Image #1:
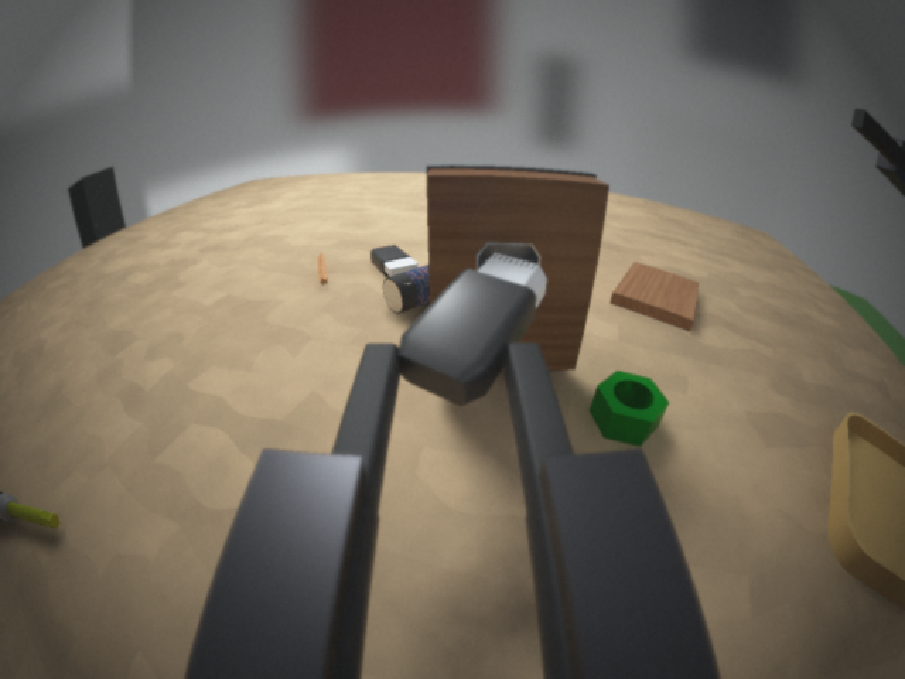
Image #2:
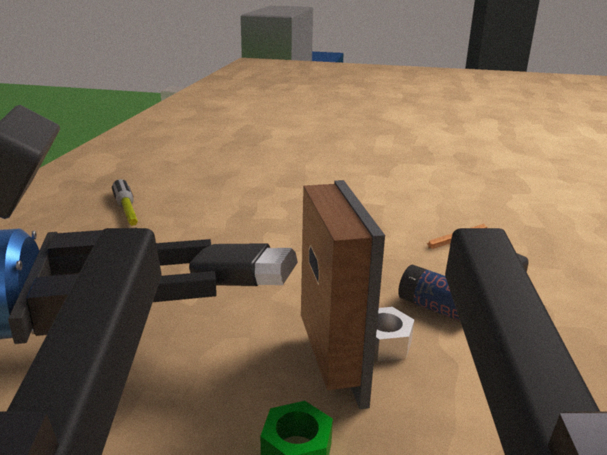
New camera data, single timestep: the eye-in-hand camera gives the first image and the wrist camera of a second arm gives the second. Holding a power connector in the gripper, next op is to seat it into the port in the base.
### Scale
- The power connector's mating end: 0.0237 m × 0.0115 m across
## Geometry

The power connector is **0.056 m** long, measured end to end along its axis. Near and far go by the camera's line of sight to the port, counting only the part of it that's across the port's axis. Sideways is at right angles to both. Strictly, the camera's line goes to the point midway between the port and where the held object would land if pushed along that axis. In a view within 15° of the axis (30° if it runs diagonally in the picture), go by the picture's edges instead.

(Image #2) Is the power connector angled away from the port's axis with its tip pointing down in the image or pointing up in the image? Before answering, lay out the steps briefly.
Tip at (288, 264)
50 mm back along its center line: (209, 264)
If it were straight, that would be at (195, 272)
The difference has a component of 7.7 px up in the image
At about 1.82 px/mm, that's 7.7 / 1.82 = 4.2 mm
Its tail end leans asin(4.2 / 50) = 5° that way, so its tip points down in the image
Answer: Down
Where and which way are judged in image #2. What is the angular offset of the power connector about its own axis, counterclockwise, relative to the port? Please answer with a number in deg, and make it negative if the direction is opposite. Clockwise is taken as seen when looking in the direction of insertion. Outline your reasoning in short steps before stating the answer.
Across its tip, its midline runs from (286, 255) to (290, 273)
Matched to the port, that would run from (286, 255) to (290, 273)
So it's rolled about 0°
Answer: 0
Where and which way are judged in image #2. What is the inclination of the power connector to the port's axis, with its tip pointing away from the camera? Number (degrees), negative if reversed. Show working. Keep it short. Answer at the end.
If it were straight, the power connector would be seen about 81° from end-on
It's seen about 113° from end-on
Its tail end leans 113 - 81 = 32° away from the camera, so its tip points towards the camera
Answer: -32
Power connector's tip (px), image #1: (515, 271)
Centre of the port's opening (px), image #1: (508, 259)
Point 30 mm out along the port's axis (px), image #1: (521, 292)
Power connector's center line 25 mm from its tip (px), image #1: (485, 311)
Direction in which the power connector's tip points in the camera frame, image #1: [0.51, -0.63, 0.59]
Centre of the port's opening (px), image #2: (313, 262)
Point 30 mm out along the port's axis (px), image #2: (259, 267)
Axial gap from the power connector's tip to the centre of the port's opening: 14.0 mm
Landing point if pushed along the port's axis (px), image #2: (314, 262)
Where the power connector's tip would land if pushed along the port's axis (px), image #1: (510, 257)
